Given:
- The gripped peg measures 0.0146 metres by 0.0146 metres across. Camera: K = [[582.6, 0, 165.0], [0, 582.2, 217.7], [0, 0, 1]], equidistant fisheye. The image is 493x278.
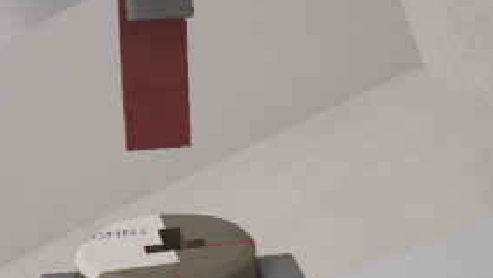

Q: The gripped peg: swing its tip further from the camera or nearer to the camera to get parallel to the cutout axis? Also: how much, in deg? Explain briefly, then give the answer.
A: If it were straight, the gripped peg would be seen about 77° from end-on
It's seen about 80° from end-on
Its back end leans 80 - 77 = 3° further from the camera, so its tip points nearer to the camera
Answer: 3 deg further
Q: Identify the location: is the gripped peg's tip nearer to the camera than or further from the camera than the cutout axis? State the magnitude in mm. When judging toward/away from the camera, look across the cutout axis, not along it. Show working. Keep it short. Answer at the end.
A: Tip at [155, 143], cutout at [172, 238]
Gap along the axis ≈ 24.1 mm
Pushed straight in, it lands at [163, 238]
Its miss has a component of 1.3 px further from the camera
Scale that way ≈ 1.51 px/mm
Offset = 1.3 / 1.51 = 0.9 mm
Answer: 0.9 mm further
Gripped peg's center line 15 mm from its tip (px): [152, 80]
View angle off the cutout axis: 68 deg
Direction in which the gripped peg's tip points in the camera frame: [0.05, 0.96, 0.29]
